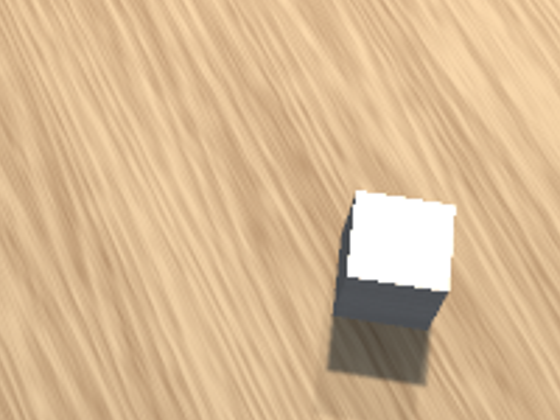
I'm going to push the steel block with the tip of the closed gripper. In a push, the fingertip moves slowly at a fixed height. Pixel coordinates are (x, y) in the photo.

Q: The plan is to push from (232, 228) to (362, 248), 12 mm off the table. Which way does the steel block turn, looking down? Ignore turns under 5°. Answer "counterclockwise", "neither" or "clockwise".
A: neither
